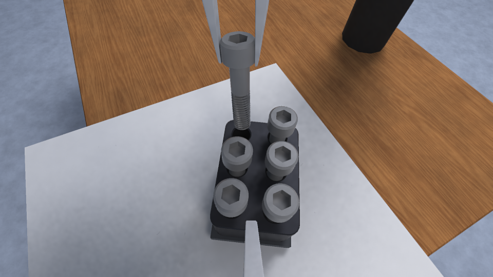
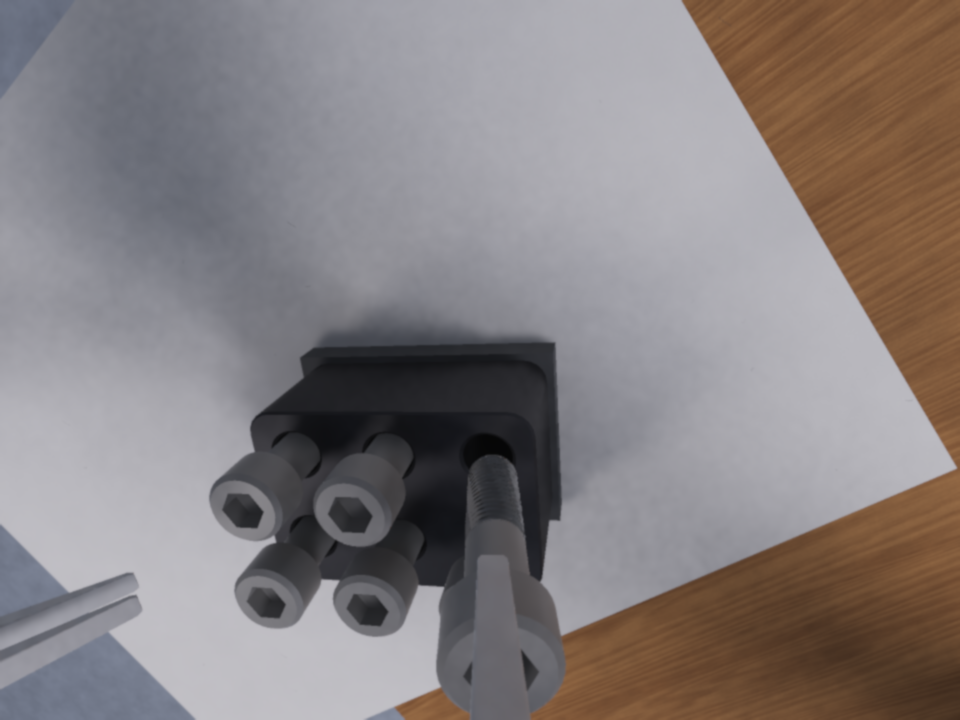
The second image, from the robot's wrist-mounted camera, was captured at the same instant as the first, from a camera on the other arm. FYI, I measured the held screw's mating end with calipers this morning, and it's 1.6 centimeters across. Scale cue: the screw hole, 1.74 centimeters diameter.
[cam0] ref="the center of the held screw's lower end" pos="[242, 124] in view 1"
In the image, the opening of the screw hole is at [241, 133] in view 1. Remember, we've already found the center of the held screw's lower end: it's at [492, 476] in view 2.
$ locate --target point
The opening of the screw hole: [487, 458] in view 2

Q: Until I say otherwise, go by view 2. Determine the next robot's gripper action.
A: Swing the held screw's tail end 9 deg to the left and 8 deg away from the viewer, pivoting on its tip. Move the held screw 3 mm to the left and 1 mm away from the viewer. Then guide it straight in.
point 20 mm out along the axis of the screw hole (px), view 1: [241, 122]
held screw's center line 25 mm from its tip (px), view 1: [241, 104]
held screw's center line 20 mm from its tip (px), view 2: [493, 507]
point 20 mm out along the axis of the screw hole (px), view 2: [476, 490]
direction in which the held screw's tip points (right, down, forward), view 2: [0.00, -0.27, 0.96]
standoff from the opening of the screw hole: 12 mm
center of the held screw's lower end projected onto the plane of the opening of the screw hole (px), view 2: [497, 458]
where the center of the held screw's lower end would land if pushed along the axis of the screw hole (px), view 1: [241, 130]
